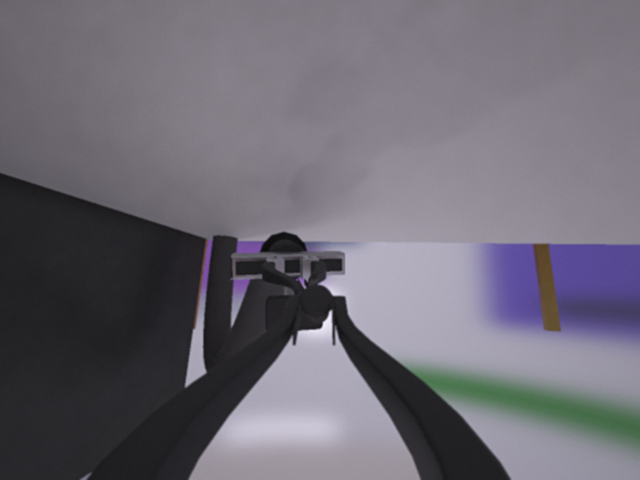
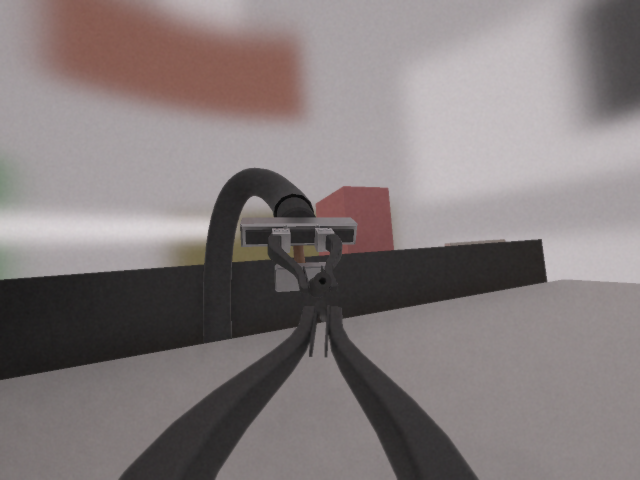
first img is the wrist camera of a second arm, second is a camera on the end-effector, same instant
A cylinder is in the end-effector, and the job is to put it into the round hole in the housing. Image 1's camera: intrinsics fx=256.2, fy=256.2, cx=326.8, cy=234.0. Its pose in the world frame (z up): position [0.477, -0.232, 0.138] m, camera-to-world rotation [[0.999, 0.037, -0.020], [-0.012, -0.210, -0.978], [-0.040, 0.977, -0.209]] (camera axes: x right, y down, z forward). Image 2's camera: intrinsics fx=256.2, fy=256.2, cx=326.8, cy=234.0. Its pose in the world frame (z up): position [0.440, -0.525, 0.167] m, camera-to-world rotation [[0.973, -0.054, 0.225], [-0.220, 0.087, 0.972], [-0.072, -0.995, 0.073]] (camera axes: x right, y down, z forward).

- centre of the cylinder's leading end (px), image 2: [324, 317]
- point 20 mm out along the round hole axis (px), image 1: [319, 319]
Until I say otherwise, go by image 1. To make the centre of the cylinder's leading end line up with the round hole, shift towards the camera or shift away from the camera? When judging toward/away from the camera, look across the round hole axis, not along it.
towards
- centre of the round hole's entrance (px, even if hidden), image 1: [318, 311]
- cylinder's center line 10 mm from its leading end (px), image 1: [311, 282]
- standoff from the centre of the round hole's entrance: 11.6 mm
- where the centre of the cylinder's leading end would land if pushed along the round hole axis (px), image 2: [320, 319]
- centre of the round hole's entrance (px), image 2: [322, 280]
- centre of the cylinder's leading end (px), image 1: [314, 276]
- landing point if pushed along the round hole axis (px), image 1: [313, 269]
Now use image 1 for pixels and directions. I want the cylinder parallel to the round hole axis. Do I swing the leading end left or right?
left
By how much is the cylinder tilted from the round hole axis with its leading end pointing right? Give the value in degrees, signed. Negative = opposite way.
12
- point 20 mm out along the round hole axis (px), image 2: [328, 273]
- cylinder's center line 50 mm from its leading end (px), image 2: [320, 306]
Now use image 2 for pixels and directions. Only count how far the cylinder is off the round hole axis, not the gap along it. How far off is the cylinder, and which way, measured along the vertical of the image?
22.8 mm toward the bottom
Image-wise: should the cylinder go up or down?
Up
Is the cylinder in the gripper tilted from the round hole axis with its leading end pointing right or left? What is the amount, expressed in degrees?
right, 12°
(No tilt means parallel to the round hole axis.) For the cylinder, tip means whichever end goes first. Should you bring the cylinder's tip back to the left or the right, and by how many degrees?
The left, 12°
